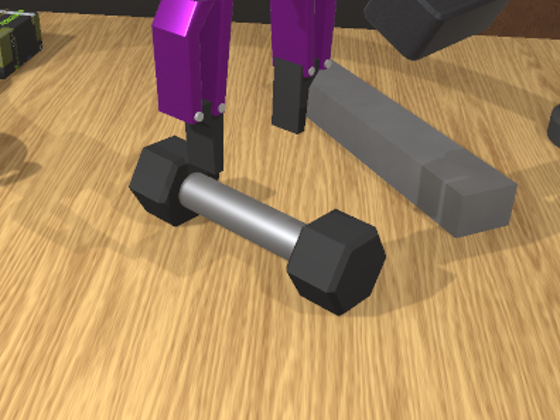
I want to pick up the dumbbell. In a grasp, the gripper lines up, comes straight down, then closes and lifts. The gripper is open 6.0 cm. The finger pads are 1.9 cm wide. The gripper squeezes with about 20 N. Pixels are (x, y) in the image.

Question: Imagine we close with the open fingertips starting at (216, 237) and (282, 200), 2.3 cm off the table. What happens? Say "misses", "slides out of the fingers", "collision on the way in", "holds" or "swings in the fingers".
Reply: holds
